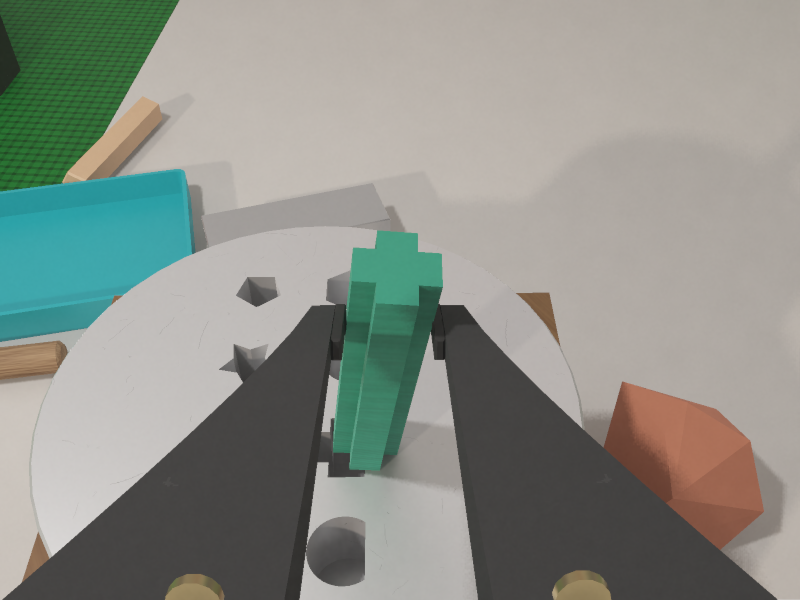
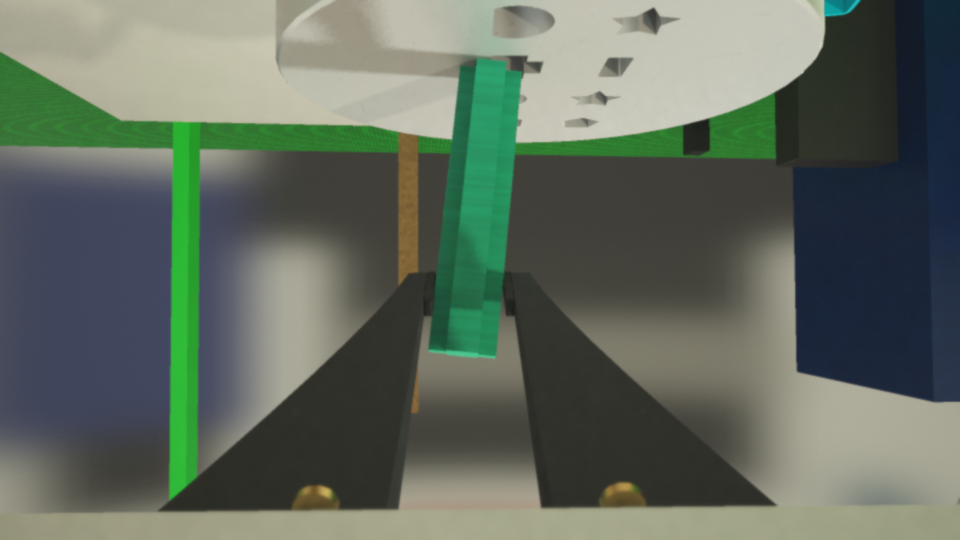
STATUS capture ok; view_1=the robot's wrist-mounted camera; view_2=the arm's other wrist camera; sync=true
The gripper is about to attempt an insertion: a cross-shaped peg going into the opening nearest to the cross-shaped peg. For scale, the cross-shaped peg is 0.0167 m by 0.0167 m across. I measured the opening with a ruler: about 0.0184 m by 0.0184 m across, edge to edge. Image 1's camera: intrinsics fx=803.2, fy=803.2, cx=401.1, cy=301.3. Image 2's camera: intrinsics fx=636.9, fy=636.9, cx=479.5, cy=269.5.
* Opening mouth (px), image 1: (347, 446)
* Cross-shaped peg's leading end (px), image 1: (365, 439)
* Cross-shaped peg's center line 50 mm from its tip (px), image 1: (383, 340)
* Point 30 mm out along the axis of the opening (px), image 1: (342, 374)
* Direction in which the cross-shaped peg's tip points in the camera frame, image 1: [-0.12, 0.56, 0.82]
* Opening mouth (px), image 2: (508, 67)
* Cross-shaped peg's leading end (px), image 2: (490, 75)
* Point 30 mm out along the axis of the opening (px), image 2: (508, 177)
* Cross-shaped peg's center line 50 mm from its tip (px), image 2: (472, 252)
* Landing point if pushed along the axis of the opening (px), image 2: (490, 68)
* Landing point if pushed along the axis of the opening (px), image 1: (365, 444)

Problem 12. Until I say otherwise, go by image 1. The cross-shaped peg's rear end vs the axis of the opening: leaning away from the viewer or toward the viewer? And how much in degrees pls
Toward, 10°

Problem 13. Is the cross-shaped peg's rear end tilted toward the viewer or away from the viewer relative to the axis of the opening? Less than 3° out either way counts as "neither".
Toward

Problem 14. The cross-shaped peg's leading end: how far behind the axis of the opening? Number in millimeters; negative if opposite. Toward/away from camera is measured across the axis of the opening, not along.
+0.4

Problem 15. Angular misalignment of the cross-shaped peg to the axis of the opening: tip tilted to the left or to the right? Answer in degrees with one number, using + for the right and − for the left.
-5

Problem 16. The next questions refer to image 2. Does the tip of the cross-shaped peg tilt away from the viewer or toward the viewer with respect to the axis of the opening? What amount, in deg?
Away, 10°

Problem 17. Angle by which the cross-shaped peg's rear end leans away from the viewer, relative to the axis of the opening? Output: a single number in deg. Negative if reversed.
-10
